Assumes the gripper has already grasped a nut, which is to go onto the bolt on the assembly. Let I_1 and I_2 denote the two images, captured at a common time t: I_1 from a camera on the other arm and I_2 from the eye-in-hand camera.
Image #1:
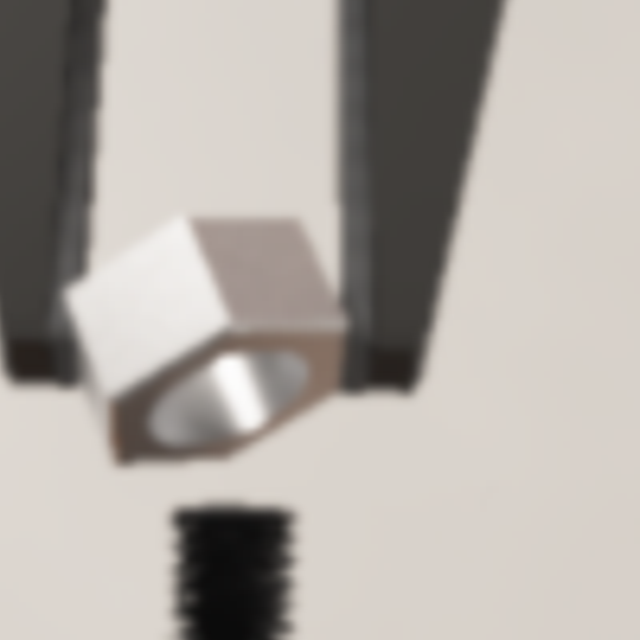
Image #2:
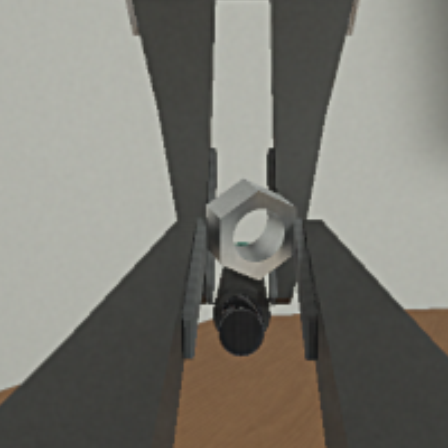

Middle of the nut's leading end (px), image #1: (229, 399)
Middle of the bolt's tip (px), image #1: (234, 511)
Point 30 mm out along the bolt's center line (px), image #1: (241, 29)
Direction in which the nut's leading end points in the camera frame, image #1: [0.33, 0.80, -0.50]
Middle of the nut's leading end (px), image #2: (243, 220)
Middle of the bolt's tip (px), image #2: (241, 332)
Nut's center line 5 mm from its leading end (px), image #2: (254, 231)
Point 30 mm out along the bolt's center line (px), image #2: (240, 382)
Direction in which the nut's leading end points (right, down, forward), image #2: [-0.34, -0.16, 0.93]
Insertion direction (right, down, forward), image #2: [0.03, 0.14, 0.99]
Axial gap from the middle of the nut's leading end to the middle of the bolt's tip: 3.5 mm
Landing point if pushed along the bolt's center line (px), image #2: (243, 219)
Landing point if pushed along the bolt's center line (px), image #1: (228, 466)
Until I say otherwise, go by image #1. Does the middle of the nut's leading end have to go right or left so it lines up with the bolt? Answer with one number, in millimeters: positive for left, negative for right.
-0.3
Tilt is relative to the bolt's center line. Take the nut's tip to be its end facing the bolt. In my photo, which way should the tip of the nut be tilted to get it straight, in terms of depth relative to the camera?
Away from the camera
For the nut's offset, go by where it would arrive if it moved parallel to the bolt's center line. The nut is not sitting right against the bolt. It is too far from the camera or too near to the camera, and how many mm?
Too near to the camera, by 18.4 mm.
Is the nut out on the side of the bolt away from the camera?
No
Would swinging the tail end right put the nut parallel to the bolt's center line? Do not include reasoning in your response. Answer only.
Yes
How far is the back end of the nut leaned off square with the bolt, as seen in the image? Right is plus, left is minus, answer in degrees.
-21°
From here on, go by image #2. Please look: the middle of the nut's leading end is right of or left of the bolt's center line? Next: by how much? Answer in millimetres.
0.4 mm right
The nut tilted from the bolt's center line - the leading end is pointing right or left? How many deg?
21 degrees left
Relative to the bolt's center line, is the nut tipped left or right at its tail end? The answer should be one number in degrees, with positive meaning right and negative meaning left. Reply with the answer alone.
21
